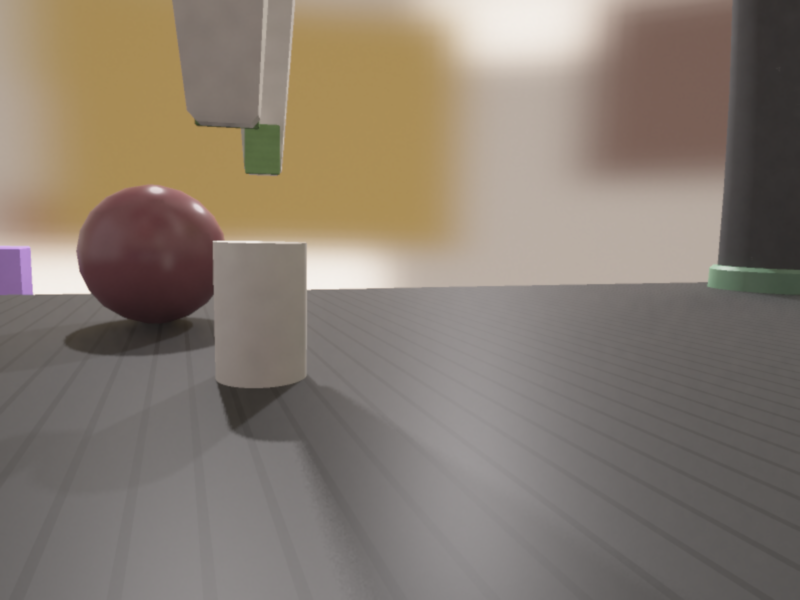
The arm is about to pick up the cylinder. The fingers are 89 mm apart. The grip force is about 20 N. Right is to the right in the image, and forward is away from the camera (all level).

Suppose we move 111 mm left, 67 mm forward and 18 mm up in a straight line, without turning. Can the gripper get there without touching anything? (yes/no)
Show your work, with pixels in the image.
Path of the gripper's tip: (250, 157) to (17, 128)
Height above the table: 63 mm to 81 mm
Nothing is in the way.
Answer: yes
